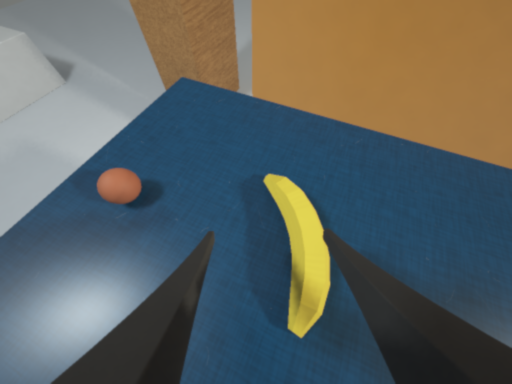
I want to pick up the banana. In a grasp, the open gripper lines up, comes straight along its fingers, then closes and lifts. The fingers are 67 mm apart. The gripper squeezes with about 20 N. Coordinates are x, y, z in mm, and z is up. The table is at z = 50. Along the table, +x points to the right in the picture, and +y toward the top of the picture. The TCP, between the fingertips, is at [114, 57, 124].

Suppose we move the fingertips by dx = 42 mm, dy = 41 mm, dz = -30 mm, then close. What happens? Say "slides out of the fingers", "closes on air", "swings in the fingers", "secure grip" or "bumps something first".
closes on air

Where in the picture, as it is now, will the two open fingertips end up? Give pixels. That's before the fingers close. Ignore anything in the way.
[275, 200] and [352, 198]
